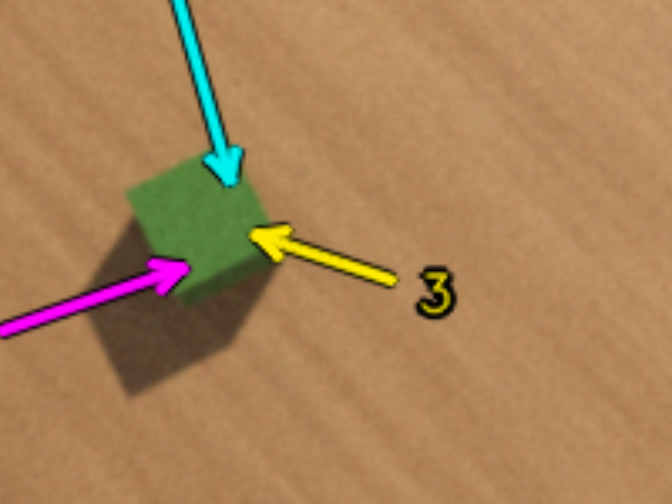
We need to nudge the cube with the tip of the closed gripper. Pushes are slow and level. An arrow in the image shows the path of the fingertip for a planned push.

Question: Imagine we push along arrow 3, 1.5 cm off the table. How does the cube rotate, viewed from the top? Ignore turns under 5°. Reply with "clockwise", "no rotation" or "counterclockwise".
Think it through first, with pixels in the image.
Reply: The push goes from (391, 280) to (257, 235).
In the image, it goes mostly left.
The center of mass is at (206, 225). Projected to the push's height, it's at (204, 221).
The push's line passes through the center of mass.
Pushing left, through the center of mass, slides it with almost no turn.
Answer: no rotation
